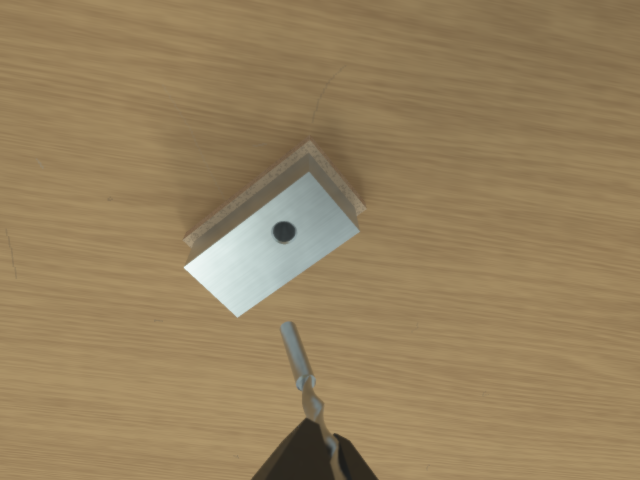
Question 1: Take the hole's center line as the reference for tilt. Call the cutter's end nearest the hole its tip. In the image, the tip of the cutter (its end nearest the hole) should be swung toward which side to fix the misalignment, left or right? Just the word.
right

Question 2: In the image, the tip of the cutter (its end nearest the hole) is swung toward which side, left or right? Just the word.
left

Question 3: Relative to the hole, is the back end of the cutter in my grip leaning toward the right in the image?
Yes

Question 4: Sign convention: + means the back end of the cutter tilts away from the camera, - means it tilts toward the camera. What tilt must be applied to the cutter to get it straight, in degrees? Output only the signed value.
+8

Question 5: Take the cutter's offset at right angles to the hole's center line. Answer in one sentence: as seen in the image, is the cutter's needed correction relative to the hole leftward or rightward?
Its needed correction is leftward.

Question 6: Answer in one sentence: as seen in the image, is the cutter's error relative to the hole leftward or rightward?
Its error is rightward.

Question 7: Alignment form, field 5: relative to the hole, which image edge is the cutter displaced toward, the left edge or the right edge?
Right edge

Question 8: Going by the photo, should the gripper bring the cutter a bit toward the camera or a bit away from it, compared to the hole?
A bit toward the camera, 25.9 mm.

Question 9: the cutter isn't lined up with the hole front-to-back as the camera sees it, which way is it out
back, away from the camera

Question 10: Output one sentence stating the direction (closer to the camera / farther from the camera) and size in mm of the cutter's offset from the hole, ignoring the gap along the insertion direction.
The cutter is 25.9 mm farther from the camera.
